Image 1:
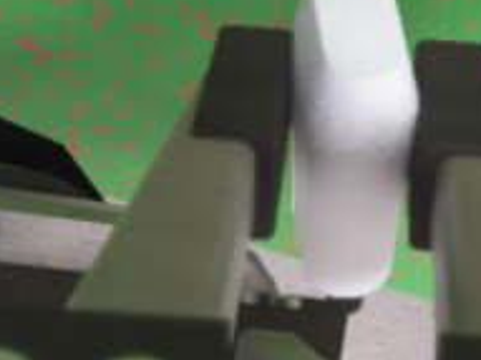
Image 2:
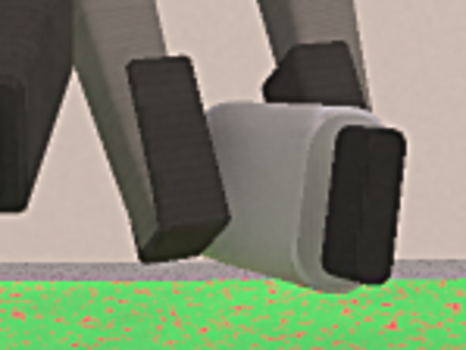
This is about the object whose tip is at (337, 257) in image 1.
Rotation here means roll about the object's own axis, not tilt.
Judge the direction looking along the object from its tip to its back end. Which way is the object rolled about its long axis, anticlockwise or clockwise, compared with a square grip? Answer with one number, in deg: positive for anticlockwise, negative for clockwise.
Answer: -13

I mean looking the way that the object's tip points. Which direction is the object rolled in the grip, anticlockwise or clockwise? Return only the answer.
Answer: Anticlockwise

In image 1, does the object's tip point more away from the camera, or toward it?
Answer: Away

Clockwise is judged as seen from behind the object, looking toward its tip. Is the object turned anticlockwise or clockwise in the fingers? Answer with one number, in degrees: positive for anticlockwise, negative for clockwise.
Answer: 13

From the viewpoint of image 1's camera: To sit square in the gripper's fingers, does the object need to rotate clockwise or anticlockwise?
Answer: Clockwise
